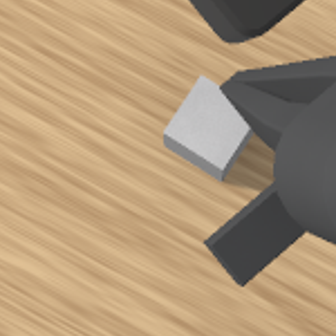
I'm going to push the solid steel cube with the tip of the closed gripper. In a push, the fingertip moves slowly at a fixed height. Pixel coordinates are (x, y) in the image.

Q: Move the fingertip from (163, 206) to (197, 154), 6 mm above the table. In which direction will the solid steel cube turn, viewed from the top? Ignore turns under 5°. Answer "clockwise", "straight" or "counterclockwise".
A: straight
